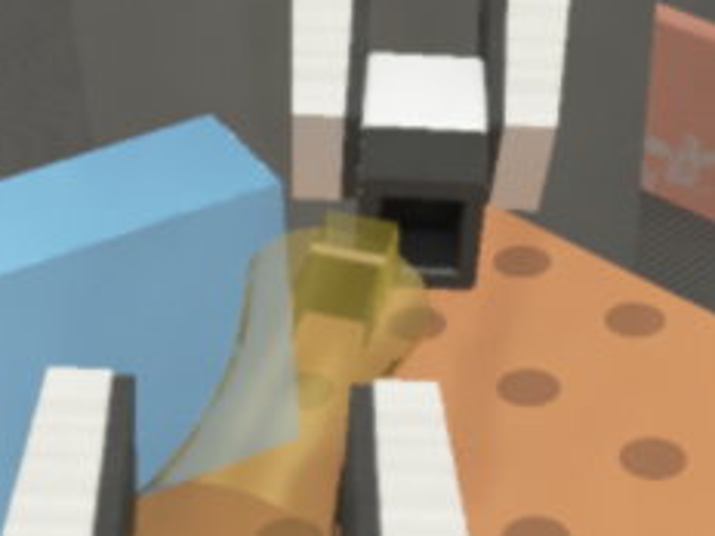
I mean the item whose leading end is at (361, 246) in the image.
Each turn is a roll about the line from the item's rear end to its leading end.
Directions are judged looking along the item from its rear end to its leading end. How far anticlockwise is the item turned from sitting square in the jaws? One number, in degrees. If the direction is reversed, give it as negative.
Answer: 0
